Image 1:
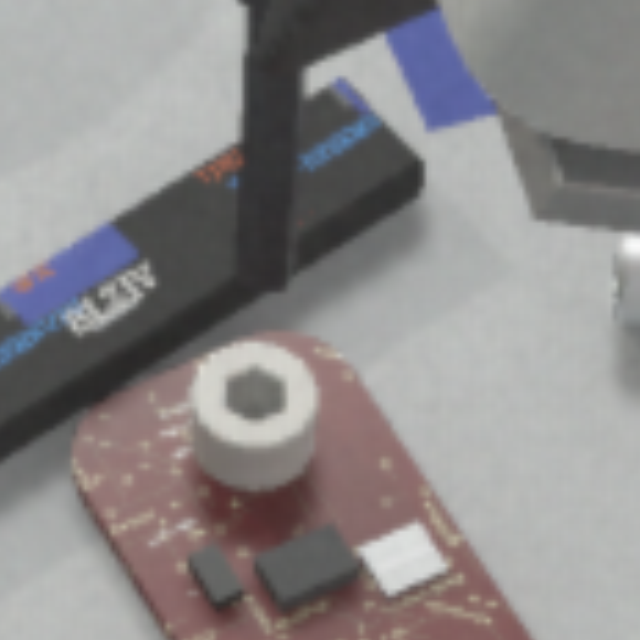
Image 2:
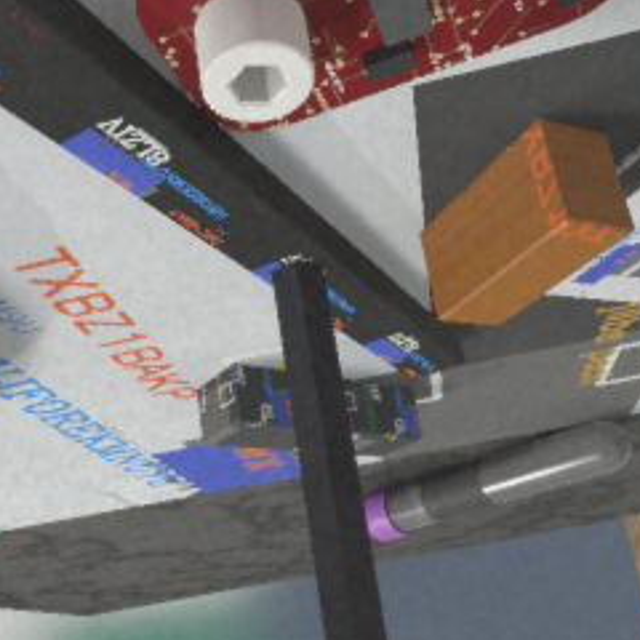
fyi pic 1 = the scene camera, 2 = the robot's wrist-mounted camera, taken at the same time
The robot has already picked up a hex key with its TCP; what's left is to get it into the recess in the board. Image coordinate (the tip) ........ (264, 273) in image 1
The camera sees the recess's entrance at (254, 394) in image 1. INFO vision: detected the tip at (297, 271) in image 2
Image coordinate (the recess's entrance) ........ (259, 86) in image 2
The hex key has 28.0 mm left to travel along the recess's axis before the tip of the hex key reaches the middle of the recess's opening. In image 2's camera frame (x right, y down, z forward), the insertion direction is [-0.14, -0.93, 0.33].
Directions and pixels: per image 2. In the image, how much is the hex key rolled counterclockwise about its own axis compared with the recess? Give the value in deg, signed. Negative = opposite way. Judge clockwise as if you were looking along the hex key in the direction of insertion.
-16

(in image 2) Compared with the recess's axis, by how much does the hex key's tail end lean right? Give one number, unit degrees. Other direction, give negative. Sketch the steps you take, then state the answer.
Tip at (297, 271)
30 mm back along its center line: (336, 514)
If it were straight, that would be at (336, 514)
The difference has a component of 0.0 px right
At about 9.22 px/mm, that's 0.0 / 9.22 = 0.0 mm
Its tail end leans asin(0.0 / 30) = 0° that way
Answer: 0

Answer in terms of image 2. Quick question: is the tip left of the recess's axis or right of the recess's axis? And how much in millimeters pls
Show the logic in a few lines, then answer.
Tip at (297, 271), recess at (259, 86)
Gap along the axis ≈ 28.0 mm
Pushed straight in, it lands at (267, 84)
Its miss has a component of 8.9 px right
Scale that way ≈ 7.58 px/mm
Offset = 8.9 / 7.58 = 1.2 mm
Answer: Right, 1.2 mm
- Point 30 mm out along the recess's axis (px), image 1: (261, 255)
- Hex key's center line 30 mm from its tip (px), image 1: (272, 124)
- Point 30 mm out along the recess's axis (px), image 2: (290, 287)
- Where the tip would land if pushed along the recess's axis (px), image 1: (257, 402)
